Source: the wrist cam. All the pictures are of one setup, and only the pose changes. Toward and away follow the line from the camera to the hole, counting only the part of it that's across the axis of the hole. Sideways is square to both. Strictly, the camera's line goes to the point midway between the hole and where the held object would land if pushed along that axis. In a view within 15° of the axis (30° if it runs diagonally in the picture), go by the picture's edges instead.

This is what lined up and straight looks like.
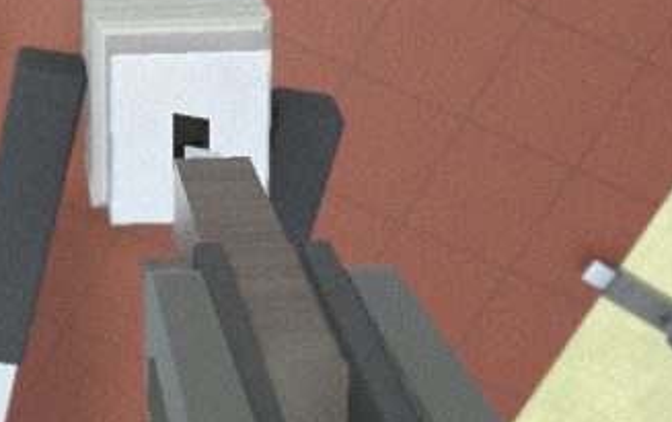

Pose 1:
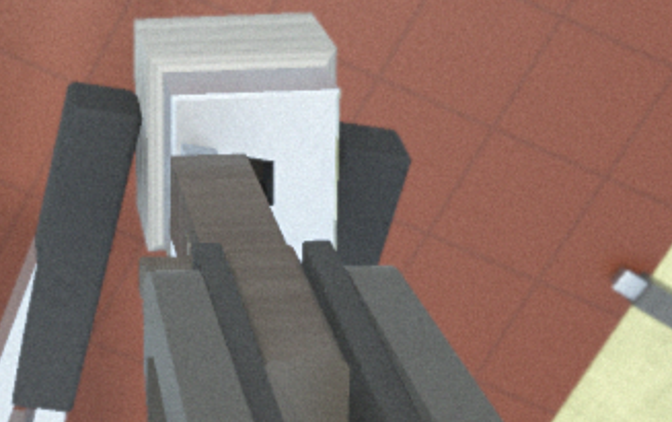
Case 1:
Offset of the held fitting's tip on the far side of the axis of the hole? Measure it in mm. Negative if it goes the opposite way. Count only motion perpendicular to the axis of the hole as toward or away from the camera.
-3.8
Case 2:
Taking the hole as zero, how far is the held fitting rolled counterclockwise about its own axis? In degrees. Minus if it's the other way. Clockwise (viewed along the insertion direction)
0
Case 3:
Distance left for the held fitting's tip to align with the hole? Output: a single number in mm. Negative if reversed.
-4.7
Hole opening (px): (255, 183)

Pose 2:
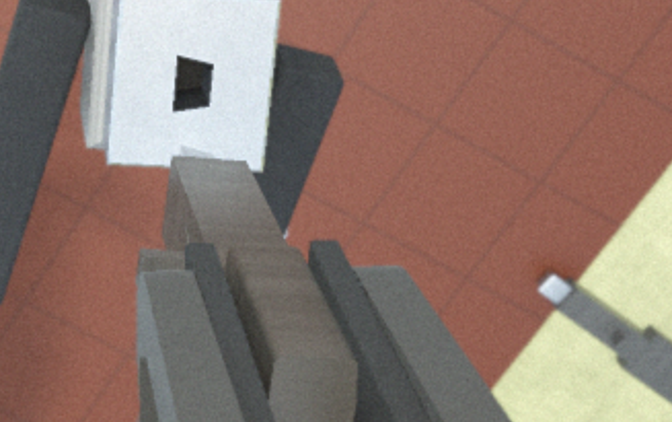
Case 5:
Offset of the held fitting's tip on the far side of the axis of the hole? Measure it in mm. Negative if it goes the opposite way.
+5.1
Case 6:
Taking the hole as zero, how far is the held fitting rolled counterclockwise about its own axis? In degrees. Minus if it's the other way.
-2
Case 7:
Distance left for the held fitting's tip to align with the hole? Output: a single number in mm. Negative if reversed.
-3.1
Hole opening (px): (193, 84)

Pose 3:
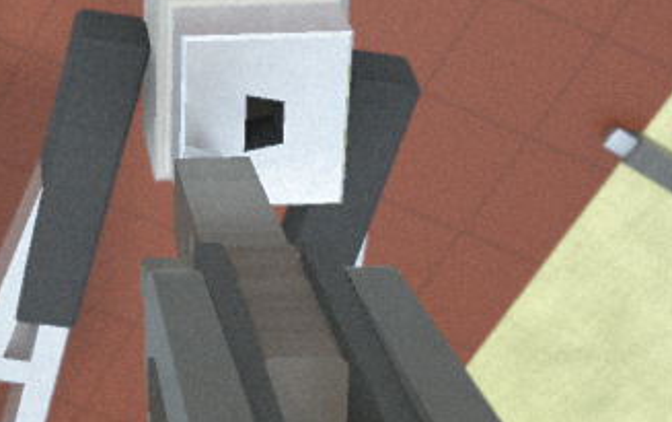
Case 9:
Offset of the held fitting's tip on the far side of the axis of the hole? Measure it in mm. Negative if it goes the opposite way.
+2.4
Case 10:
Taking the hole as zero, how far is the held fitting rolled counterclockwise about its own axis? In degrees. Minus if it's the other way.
0
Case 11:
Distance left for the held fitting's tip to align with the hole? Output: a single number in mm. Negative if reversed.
-7.4
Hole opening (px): (264, 123)

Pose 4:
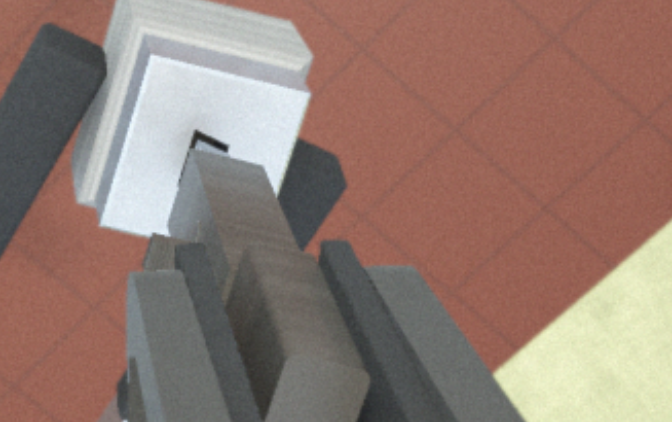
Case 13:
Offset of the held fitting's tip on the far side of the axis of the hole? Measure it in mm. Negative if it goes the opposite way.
0.0
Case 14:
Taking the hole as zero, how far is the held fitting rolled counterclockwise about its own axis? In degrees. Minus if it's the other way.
0
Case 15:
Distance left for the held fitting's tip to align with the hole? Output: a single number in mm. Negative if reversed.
-0.1
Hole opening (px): (204, 162)

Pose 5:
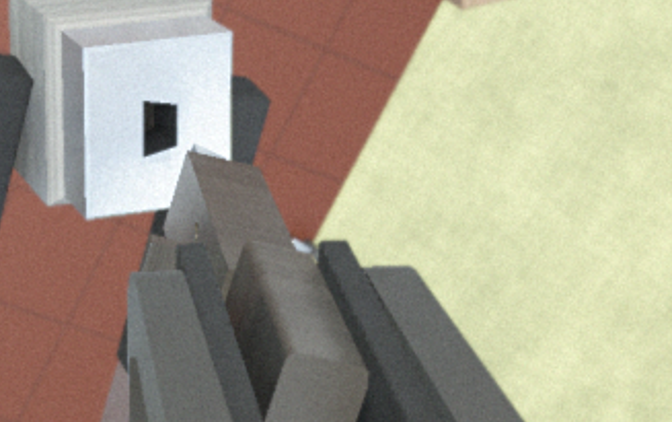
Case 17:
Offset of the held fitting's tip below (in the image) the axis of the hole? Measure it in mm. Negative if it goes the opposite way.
+1.2
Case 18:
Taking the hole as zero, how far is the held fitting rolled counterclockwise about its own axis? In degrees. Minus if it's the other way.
-16
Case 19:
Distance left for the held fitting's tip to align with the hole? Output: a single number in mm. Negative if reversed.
0.0
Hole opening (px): (160, 127)

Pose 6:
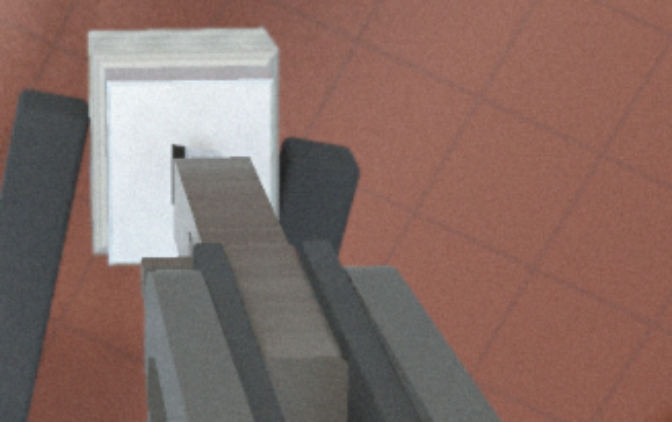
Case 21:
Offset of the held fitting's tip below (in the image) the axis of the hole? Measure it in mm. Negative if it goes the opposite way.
-0.5
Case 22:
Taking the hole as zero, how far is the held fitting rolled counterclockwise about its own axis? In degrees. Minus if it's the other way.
0
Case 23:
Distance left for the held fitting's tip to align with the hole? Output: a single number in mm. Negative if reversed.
+1.0
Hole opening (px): (190, 174)
